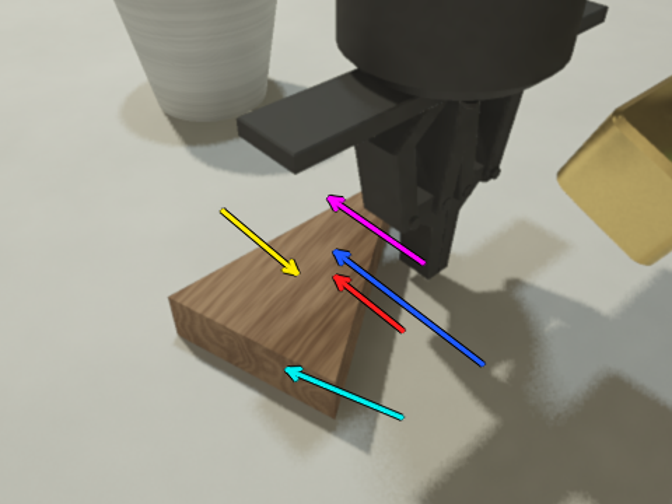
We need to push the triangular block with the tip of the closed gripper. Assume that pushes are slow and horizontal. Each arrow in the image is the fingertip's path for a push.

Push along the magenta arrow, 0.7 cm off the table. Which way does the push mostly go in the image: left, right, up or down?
left

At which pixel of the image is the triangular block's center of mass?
(307, 289)

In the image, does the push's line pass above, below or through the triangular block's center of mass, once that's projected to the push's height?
Above it

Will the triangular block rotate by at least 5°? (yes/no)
yes
